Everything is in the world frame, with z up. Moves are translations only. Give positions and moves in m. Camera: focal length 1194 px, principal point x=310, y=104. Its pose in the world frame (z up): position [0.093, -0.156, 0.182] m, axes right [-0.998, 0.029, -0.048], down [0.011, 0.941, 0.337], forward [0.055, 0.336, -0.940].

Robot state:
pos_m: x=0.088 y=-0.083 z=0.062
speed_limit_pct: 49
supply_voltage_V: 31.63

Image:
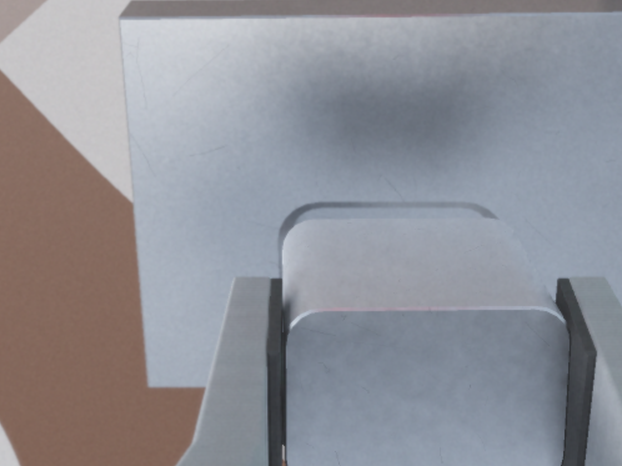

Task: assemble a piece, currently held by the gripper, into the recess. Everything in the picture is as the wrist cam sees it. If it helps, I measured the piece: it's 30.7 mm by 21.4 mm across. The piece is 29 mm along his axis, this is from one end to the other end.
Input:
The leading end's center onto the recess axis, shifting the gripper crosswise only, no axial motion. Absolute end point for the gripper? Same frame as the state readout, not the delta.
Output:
x=0.089 y=-0.068 z=0.062
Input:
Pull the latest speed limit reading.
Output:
49%
